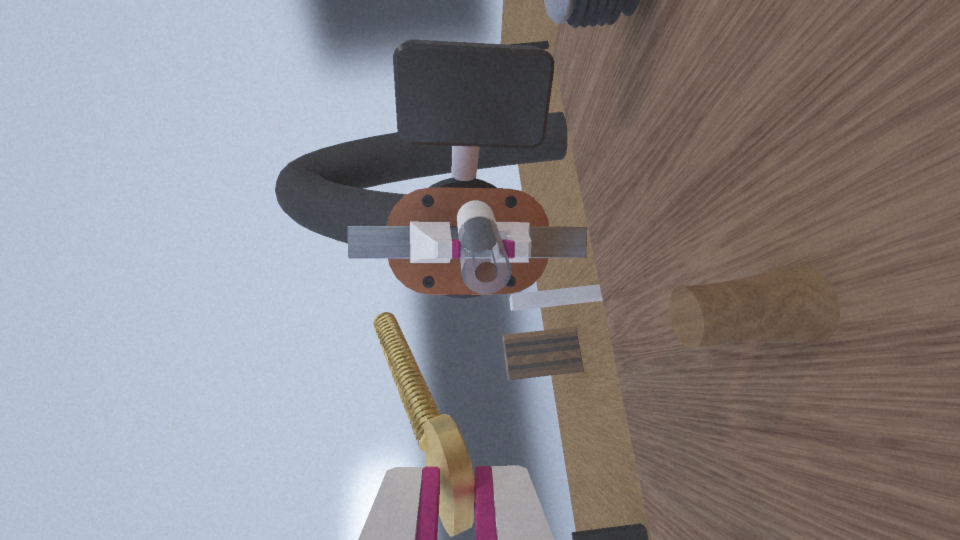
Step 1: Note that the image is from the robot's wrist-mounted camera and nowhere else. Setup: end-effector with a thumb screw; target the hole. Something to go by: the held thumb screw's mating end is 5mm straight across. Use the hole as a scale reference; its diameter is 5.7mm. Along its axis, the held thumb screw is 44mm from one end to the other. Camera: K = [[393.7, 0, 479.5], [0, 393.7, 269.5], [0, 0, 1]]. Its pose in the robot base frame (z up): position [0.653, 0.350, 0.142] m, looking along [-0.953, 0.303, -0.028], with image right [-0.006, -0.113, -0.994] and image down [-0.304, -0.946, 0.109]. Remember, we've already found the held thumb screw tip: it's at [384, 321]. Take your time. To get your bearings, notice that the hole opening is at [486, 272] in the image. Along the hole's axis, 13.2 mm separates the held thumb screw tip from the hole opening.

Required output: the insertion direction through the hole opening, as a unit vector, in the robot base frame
[-0.71, 0.71, 0.01]
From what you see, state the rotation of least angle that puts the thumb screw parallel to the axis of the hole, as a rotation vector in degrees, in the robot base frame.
[-14, -14, 4]
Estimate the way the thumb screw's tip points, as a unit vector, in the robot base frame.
[-0.61, 0.71, 0.35]
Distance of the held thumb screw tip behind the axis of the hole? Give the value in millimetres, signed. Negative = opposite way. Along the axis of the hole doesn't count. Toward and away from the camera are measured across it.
5.6
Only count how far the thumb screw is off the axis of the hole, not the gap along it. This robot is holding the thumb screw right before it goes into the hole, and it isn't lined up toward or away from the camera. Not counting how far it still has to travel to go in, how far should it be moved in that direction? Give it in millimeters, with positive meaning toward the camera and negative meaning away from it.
+5.6 mm
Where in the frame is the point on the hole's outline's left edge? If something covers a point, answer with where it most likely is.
[475, 272]
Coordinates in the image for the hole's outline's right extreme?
[498, 272]
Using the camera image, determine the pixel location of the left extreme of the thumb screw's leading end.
[372, 323]
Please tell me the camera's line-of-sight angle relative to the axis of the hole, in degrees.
28
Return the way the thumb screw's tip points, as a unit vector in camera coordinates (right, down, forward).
[-0.42, -0.45, 0.79]
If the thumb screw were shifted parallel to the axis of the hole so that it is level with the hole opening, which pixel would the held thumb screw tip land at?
[391, 290]
